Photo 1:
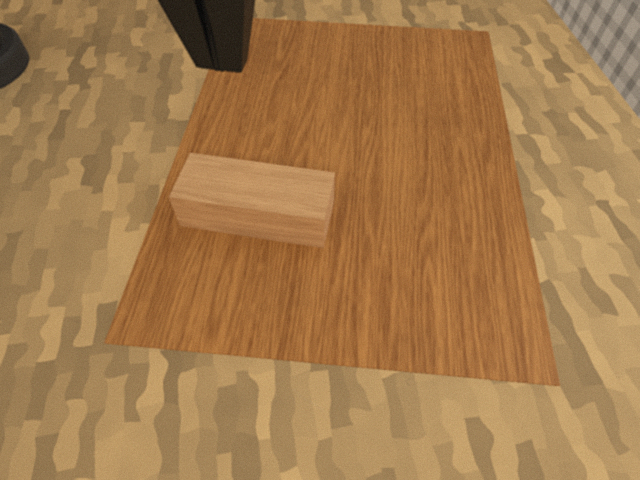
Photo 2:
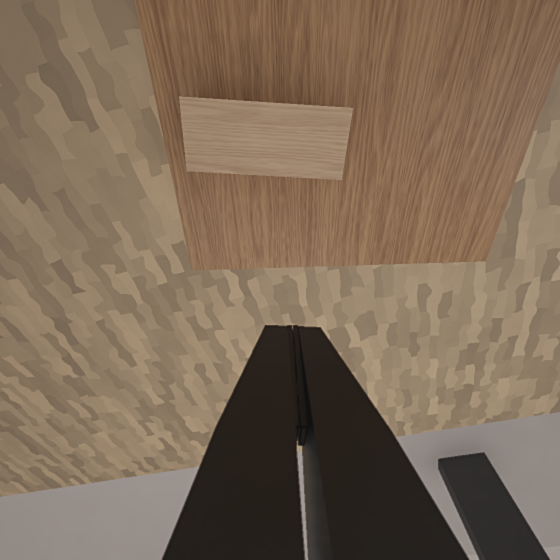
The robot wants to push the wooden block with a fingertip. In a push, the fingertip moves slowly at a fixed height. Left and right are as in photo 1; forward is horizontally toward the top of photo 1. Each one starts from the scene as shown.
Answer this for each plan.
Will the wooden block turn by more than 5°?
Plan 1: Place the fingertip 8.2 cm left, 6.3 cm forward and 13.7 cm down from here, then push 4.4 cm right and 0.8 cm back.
No
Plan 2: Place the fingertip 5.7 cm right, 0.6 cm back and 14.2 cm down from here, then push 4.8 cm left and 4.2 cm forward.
Yes
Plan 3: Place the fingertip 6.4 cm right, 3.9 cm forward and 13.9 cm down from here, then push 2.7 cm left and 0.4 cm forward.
No
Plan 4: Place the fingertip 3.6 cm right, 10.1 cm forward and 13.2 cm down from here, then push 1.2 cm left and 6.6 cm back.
Yes
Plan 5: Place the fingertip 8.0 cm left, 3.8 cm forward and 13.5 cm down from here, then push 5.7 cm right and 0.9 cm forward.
No
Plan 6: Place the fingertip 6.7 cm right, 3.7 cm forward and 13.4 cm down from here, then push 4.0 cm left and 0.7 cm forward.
No
